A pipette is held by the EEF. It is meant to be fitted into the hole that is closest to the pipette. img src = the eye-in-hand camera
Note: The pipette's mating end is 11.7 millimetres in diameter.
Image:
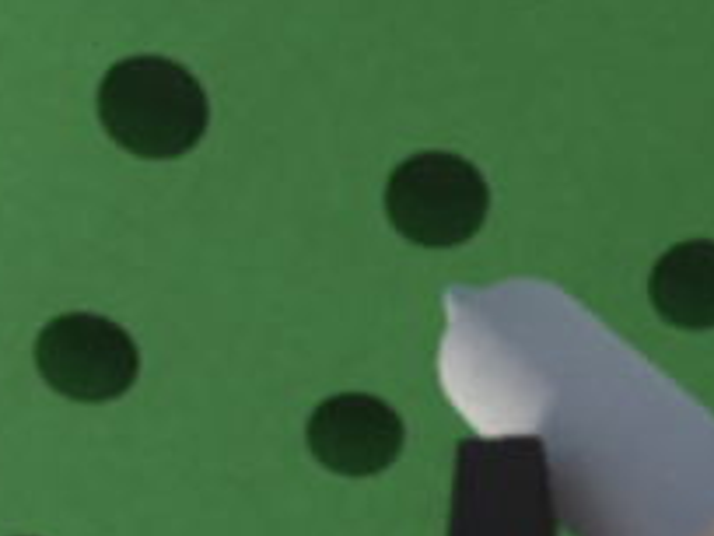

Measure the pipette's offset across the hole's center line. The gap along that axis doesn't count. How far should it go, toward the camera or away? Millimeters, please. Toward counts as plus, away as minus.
-5.2 mm

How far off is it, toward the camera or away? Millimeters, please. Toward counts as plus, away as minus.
+5.2 mm

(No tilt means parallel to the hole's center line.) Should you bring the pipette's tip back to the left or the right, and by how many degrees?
The right, 20°

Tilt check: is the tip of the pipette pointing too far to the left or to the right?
left

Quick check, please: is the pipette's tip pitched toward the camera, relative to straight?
No

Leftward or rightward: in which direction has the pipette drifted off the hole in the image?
Rightward

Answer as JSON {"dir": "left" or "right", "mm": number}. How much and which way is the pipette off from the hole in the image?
{"dir": "right", "mm": 2.8}
